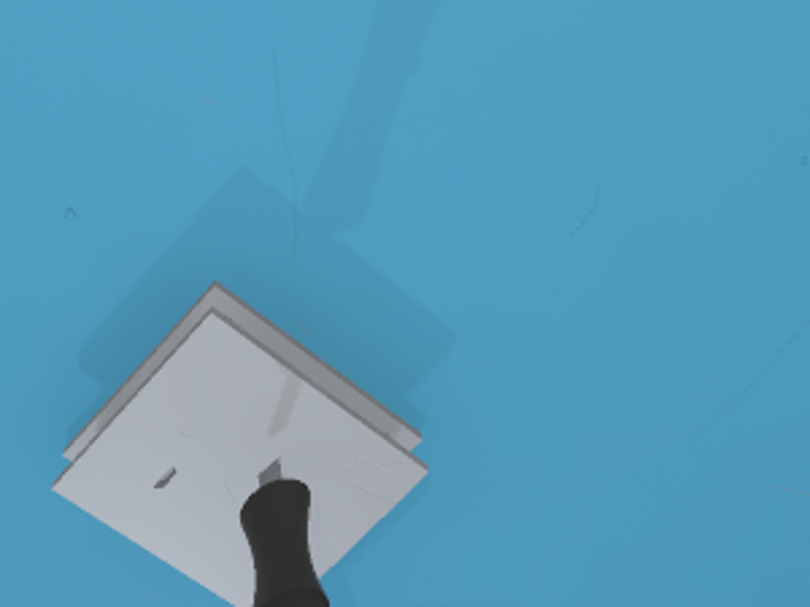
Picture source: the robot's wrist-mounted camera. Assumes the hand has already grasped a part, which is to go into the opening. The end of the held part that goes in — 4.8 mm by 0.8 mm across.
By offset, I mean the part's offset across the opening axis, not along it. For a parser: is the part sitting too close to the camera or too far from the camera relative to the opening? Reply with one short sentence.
It is too close to the camera.
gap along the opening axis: 3 mm
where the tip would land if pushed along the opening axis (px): (270, 456)
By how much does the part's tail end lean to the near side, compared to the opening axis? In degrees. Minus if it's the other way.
-4
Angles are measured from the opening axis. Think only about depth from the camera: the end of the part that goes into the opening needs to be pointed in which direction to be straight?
Away from the camera
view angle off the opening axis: 34°
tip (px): (270, 467)
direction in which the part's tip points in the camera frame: [-0.15, -0.47, 0.87]
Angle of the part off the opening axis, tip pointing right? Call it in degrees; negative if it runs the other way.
-6
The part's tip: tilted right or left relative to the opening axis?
left
